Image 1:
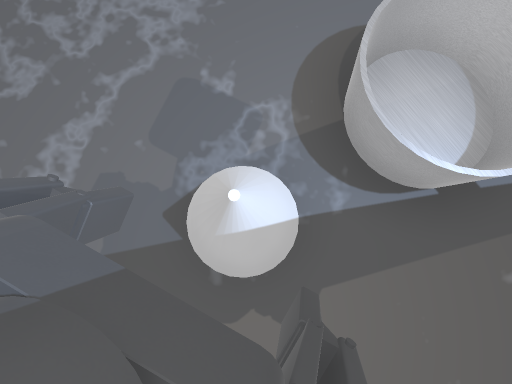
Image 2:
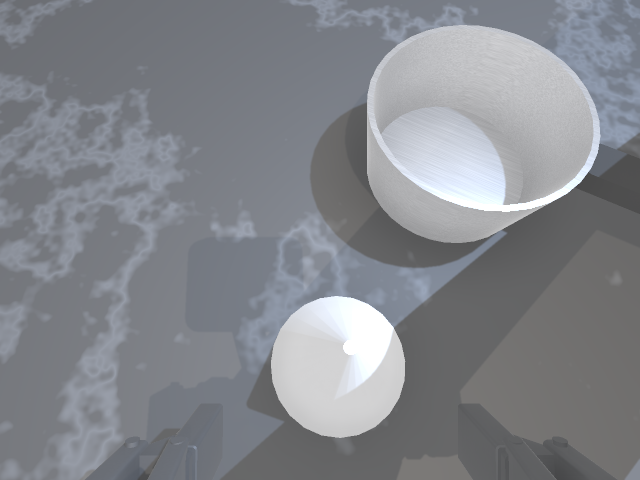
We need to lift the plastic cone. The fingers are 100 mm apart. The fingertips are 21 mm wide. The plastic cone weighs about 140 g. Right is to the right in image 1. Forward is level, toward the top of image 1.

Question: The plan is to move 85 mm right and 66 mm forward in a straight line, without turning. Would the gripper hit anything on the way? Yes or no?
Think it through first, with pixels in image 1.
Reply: Path of the gripper's tip: (206, 257) to (360, 140)
Height above the table: 51 mm to 51 mm
After 100 mm, a finger hits the pan at (446, 171).
Answer: Yes
